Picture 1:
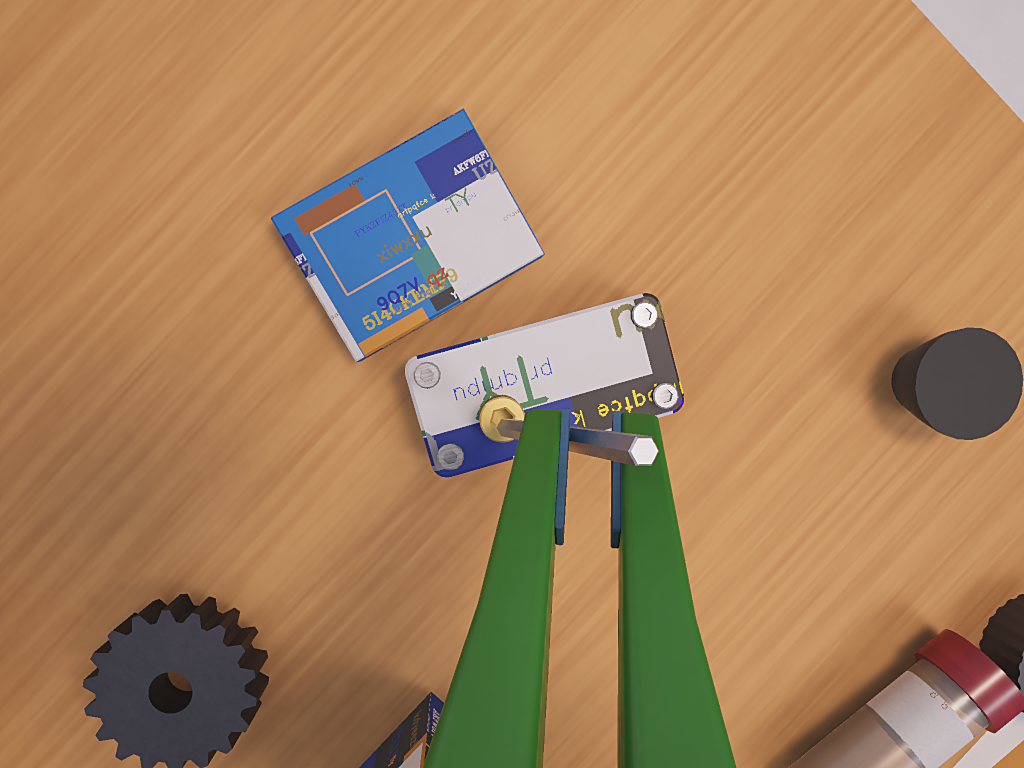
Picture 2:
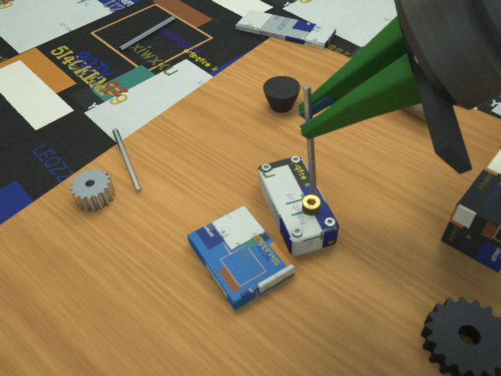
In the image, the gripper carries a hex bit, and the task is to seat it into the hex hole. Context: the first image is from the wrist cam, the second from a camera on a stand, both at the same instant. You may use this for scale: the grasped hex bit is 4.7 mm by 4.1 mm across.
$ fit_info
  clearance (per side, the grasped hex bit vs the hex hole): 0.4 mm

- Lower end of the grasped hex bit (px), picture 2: [313, 193]
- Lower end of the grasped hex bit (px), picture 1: [505, 427]
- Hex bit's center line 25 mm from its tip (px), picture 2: [311, 160]
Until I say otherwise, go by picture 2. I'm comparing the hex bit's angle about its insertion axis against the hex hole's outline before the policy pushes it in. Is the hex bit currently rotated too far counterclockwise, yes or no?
No.
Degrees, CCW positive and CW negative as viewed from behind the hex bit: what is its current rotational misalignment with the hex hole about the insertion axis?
-16°
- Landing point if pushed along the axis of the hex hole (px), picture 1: [503, 423]
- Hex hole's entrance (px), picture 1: [502, 419]
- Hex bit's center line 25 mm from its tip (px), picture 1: [538, 433]
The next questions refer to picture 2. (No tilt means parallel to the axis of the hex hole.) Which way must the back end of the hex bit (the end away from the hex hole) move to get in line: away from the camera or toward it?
Toward it
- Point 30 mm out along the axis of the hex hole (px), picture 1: [510, 436]
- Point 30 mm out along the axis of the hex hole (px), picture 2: [314, 168]
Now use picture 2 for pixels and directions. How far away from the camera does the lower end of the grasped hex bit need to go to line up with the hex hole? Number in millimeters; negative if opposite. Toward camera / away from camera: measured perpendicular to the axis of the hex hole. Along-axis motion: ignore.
-0.5
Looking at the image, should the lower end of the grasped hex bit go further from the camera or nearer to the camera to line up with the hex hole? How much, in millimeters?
0.5 mm nearer
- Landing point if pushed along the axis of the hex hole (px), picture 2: [312, 201]
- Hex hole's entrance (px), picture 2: [311, 201]
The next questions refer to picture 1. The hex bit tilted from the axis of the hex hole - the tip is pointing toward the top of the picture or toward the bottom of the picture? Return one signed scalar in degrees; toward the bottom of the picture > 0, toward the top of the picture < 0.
4
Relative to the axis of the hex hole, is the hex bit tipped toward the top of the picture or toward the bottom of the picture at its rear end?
Up
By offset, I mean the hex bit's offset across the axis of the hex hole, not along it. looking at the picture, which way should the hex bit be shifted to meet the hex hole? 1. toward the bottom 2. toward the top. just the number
2
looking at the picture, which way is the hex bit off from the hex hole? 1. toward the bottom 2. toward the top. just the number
1
